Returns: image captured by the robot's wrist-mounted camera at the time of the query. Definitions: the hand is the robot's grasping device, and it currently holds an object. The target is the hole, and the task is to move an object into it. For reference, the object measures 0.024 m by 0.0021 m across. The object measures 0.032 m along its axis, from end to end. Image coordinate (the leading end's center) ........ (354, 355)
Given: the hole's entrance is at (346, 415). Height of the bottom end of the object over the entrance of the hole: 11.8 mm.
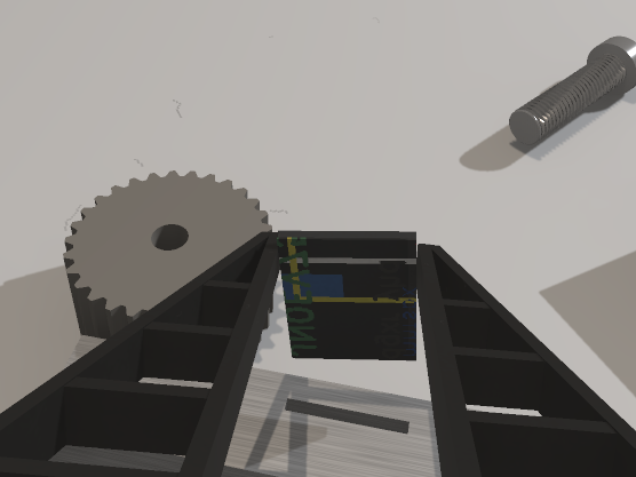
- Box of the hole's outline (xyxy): [284, 398, 409, 434]
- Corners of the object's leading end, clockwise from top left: (293, 350), (416, 352), (416, 361), (292, 358)
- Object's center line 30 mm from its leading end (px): (346, 242)
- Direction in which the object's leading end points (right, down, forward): [0.06, 0.81, 0.58]
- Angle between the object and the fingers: 66°
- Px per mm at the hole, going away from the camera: 4.5
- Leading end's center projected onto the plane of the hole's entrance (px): (350, 392)
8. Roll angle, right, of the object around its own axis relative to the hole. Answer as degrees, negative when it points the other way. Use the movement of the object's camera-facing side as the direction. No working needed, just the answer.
7
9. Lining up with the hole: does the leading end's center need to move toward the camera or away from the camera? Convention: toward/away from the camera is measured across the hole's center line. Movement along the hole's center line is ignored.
Toward
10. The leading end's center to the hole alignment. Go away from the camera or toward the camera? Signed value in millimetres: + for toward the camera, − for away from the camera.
6
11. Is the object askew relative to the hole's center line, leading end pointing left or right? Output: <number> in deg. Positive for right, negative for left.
6
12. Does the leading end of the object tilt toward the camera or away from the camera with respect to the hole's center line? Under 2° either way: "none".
none
